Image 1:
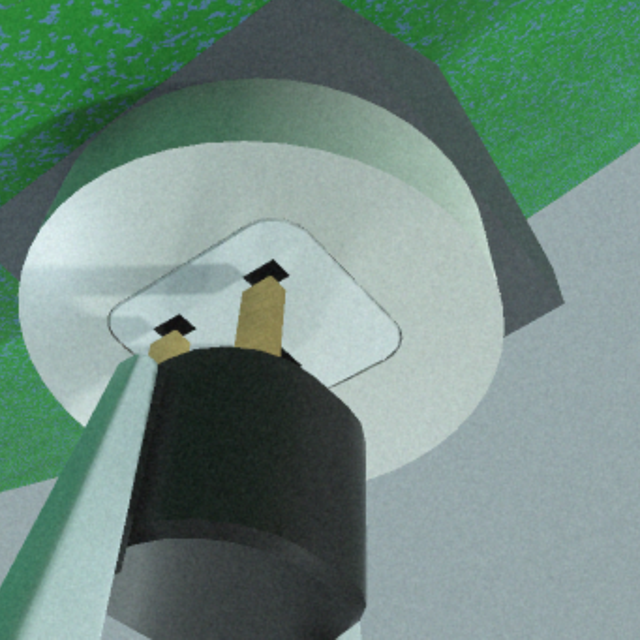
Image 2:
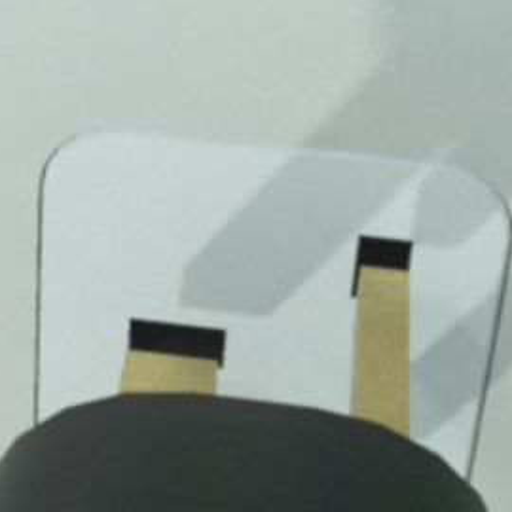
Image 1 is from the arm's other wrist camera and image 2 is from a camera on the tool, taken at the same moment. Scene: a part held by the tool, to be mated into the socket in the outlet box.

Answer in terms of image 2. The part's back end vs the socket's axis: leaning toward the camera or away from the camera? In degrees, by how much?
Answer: 0°
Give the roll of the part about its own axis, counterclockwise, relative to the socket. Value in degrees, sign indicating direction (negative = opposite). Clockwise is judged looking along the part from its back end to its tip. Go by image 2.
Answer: 0
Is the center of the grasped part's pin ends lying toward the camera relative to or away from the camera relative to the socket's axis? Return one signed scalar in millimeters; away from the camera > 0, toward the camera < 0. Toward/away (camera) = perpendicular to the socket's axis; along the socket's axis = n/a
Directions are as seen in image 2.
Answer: -0.1
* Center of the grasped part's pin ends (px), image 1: (250, 347)
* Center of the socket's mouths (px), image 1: (252, 335)
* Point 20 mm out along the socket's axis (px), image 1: (242, 416)
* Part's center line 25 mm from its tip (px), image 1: (236, 455)
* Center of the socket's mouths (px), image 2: (260, 353)
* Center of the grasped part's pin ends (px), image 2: (257, 379)
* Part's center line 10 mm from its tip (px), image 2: (247, 470)
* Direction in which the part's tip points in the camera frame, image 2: [0.09, -0.44, 0.90]
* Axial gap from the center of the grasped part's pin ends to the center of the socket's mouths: 3.3 mm
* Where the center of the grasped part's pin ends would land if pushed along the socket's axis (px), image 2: (260, 352)
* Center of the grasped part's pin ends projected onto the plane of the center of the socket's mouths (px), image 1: (252, 335)
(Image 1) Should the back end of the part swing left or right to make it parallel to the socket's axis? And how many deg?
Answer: 0°
